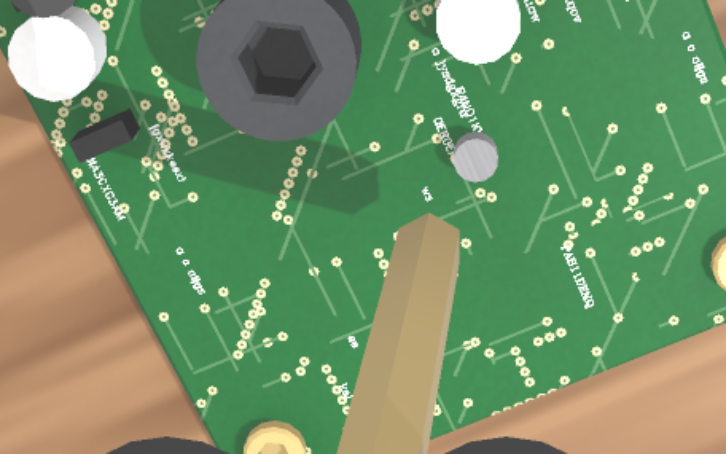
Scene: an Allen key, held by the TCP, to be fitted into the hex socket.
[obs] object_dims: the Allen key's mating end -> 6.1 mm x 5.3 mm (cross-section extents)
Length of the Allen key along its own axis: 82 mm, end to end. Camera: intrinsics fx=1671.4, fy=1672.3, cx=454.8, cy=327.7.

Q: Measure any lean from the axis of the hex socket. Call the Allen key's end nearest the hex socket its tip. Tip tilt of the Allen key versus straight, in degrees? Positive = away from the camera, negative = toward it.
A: -2°
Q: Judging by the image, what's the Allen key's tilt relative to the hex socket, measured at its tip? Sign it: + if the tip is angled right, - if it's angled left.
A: 3°
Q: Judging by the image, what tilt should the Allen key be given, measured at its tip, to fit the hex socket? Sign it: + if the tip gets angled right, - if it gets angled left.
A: -3°
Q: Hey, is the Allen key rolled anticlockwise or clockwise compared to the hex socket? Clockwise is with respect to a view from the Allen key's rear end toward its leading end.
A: clockwise
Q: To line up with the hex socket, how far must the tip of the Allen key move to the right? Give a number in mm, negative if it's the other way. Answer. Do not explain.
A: -16.1
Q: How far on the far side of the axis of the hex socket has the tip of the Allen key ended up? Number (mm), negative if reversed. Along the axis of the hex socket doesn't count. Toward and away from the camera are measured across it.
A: 12.4
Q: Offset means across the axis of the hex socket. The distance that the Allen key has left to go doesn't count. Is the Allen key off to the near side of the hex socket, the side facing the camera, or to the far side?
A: far
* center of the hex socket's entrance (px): [276, 63]
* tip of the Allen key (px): [429, 244]
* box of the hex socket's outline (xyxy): [239, 28, 313, 98]
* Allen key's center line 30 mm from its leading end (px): [397, 390]
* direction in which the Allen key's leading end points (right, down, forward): [0.06, -0.39, 0.92]
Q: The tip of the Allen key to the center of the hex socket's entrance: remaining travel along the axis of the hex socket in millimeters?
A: Unclear from nearly end-on: about 0 to 8 mm. A look from the side would settle it.
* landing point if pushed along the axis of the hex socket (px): [429, 237]
